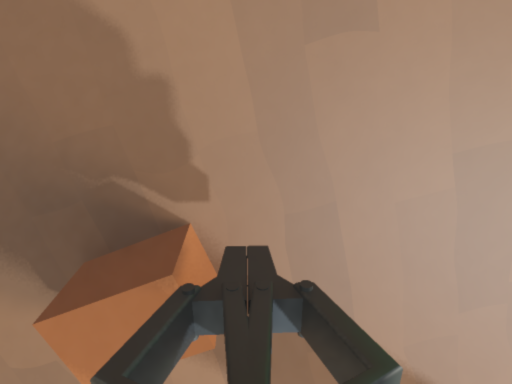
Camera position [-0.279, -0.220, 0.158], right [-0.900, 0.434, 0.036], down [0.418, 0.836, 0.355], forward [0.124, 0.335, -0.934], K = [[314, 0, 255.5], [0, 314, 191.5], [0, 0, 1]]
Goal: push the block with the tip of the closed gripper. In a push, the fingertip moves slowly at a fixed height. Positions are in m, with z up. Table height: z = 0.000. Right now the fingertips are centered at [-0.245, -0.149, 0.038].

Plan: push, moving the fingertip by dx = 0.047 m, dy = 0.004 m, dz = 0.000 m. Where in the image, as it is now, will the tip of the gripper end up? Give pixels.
[160, 306]

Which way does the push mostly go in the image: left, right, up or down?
left

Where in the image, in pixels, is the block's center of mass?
[142, 300]

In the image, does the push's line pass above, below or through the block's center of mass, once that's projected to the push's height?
Through it

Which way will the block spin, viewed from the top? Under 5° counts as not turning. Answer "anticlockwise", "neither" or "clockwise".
neither
